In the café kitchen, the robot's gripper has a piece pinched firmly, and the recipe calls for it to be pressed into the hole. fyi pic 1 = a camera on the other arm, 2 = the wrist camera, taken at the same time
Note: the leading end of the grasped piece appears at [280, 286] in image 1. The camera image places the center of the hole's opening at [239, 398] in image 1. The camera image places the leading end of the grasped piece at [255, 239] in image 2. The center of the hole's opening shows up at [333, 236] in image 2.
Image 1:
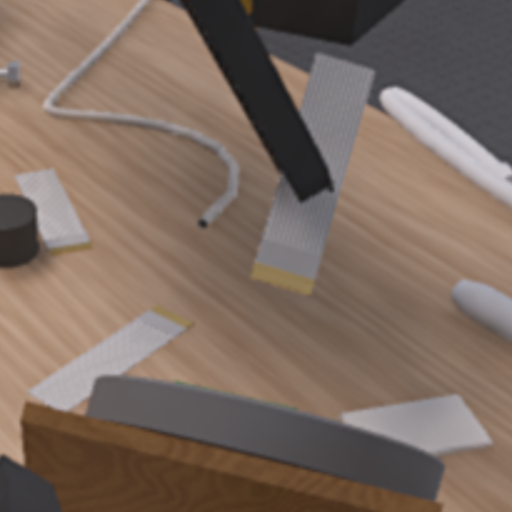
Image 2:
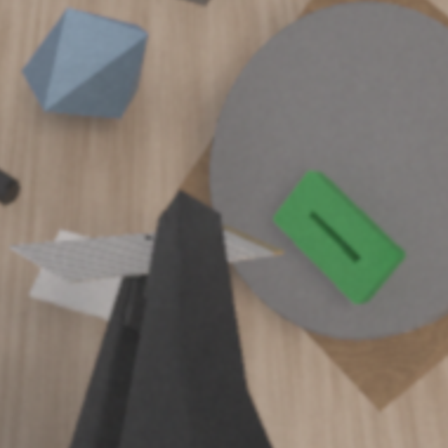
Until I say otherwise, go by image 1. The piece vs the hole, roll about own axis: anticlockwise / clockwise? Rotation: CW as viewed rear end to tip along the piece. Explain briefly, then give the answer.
Across its tip, its midline runs from [250, 277] to [309, 295]
Matched to the hole, that would run from [250, 280] to [311, 292]
So it's rolled about 21° anticlockwise
Answer: Anticlockwise

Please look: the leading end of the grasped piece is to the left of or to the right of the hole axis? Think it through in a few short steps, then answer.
Tip at [280, 286], hole at [239, 398]
Gap along the axis ≈ 29.1 mm
Pushed straight in, it lands at [248, 402]
Its miss has a component of 9.8 px to the right
Scale that way ≈ 4.14 px/mm
Offset = 9.8 / 4.14 = 2.4 mm
Answer: Right

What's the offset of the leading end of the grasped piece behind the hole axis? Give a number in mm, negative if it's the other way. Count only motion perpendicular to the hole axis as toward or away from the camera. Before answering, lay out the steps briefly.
Image 1: tip at [280, 286], hole at [239, 398]
Image 2: tip at [255, 239], hole at [333, 236]
Let g be the gap along the axis, d the offset away from image 1's camera, and s the offset to the right in image 1
s ≈ 2.4 mm
In image 1 it looks 28.8 mm out along the axis: 0.99 g - 0.11 d = 28.8
In image 2 it looks 0.3 mm across the axis (down is positive): 0.85 d - 0.53 s = 0.3
Solving: g = 29.3 mm, d = 1.8 mm
Answer: 1.8

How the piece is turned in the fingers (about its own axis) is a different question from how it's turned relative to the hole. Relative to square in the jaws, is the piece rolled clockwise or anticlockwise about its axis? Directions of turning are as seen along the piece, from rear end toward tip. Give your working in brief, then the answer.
Across its tip, its midline runs from [250, 277] to [309, 295]
Square in the fingers, that would run from [250, 280] to [311, 292]
So it's rolled about 21° anticlockwise
Answer: Anticlockwise

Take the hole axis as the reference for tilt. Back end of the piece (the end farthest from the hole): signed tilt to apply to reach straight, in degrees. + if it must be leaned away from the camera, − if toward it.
-5°

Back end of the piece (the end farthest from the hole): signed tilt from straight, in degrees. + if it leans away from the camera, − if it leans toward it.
5°
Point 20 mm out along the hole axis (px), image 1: [261, 319]
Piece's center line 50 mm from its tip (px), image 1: [336, 93]
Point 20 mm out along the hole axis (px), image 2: [289, 237]
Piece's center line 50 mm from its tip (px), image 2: [77, 259]
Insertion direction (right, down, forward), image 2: [0.55, 0.05, 0.83]
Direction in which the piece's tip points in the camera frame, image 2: [0.60, -0.01, 0.80]
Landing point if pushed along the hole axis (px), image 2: [322, 238]

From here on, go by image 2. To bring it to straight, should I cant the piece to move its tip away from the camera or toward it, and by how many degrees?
Tip away from the camera, 3°

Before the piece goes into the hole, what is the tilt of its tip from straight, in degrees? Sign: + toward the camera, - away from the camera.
+3°

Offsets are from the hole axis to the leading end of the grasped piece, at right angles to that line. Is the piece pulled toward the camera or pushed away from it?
pushed
